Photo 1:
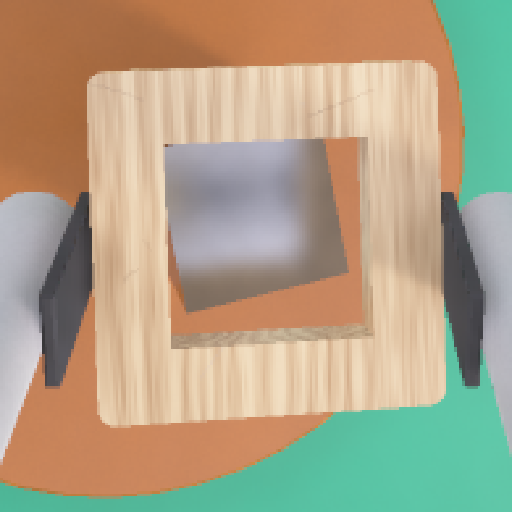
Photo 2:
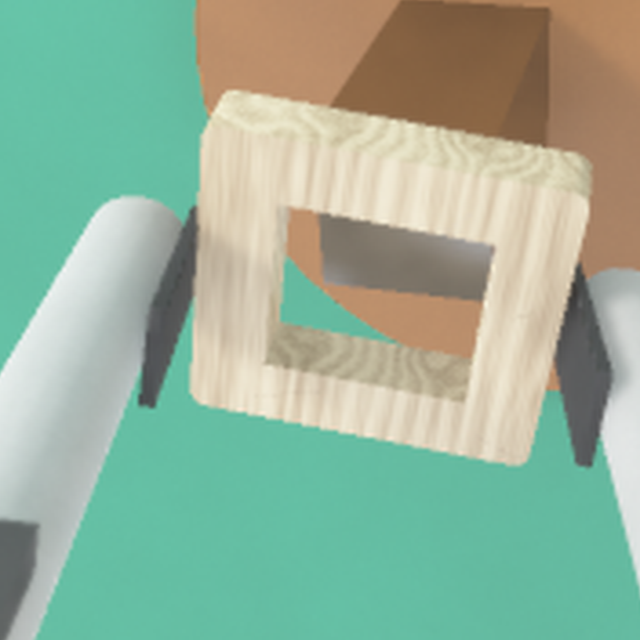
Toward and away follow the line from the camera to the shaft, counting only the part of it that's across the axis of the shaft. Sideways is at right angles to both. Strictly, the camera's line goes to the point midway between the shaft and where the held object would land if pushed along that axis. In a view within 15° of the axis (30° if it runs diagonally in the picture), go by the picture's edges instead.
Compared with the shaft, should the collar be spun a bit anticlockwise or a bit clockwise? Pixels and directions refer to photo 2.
anticlockwise

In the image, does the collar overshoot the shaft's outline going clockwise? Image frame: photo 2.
Yes.

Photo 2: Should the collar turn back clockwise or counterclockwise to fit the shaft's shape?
counterclockwise

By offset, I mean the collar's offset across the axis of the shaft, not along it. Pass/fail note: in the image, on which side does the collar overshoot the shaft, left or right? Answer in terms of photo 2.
Right

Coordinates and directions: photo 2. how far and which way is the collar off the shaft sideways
0.6 mm right

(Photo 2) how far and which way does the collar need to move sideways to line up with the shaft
0.6 mm left

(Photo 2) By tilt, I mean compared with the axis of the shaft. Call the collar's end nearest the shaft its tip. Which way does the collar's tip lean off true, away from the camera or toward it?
Toward

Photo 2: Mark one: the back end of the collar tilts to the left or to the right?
right
